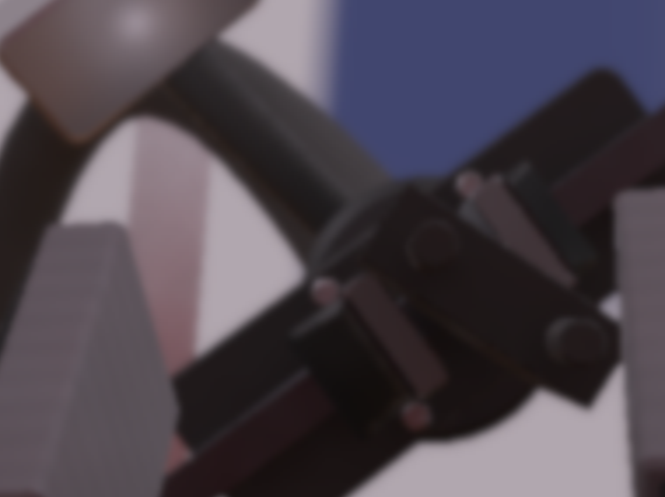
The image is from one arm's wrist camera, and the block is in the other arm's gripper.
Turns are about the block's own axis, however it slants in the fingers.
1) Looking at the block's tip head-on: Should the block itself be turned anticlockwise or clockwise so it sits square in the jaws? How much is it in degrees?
20° clockwise
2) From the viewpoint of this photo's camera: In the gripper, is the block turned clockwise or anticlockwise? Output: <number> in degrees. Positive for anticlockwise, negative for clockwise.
20
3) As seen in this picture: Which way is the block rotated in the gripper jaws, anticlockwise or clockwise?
Anticlockwise
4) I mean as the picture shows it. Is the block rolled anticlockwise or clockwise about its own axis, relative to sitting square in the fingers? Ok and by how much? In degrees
20° anticlockwise
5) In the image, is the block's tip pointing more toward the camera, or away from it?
Toward
